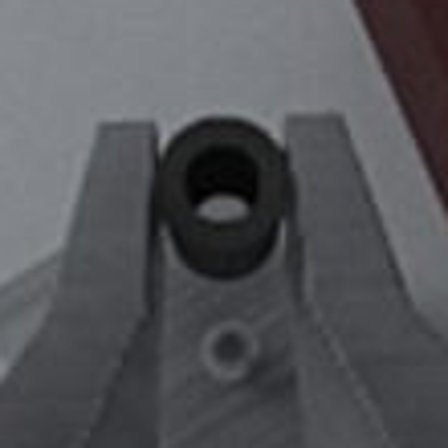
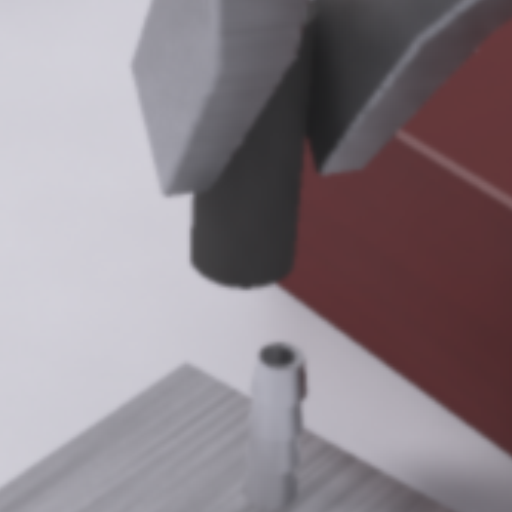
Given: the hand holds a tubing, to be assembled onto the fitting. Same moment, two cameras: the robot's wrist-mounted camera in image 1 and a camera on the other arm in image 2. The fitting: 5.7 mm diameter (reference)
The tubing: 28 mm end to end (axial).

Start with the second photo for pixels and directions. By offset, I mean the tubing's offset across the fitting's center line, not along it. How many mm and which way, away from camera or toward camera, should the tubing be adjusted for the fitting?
10.5 mm toward the camera.
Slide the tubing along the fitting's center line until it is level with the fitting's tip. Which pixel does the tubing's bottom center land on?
(239, 290)
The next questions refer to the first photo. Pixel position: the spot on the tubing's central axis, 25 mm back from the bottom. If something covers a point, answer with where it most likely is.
(222, 188)
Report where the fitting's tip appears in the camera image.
(230, 348)
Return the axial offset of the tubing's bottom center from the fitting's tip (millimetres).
3.6 mm
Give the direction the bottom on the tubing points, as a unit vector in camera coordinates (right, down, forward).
[0.03, 0.24, 0.97]
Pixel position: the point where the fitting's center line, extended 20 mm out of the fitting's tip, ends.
(230, 338)
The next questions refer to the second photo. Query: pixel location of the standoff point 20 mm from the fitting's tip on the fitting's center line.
(297, 180)
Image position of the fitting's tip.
(281, 356)
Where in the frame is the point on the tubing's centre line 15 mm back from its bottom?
(251, 131)
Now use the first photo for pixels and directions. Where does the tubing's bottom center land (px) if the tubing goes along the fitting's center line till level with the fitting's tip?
(224, 232)
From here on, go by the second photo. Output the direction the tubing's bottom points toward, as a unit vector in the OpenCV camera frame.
[-0.02, 0.83, 0.56]
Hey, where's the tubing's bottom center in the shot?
(241, 260)
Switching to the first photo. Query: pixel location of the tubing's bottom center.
(224, 227)
